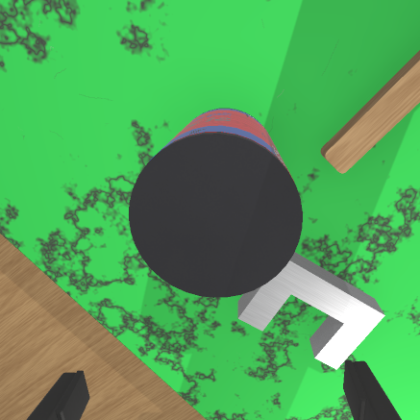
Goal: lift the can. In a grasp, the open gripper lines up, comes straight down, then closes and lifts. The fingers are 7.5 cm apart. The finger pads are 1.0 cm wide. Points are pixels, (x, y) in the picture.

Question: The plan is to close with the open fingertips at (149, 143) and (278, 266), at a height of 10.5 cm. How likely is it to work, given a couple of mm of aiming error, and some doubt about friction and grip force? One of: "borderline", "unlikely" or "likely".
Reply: likely
